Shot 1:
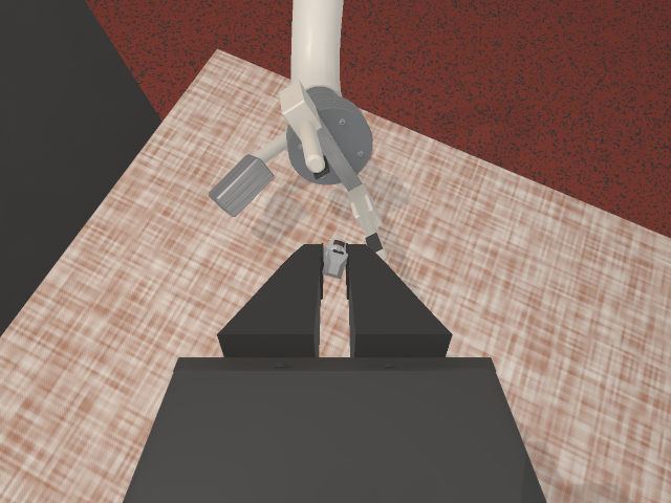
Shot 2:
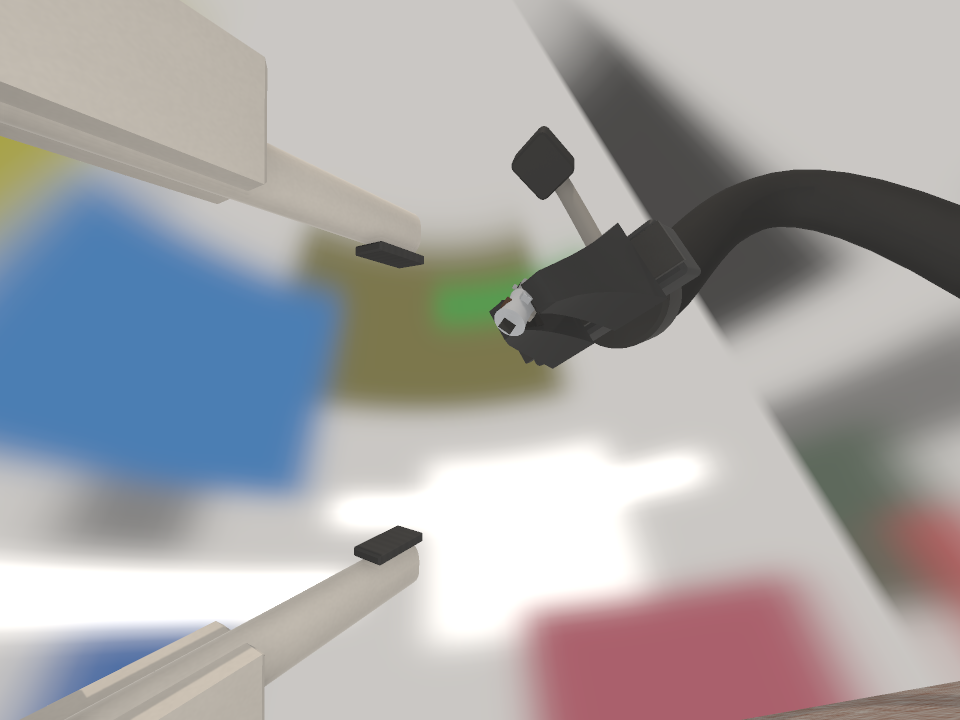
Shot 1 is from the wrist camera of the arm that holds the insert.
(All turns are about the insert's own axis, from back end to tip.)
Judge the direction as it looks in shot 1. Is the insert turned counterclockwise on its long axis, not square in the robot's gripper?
No
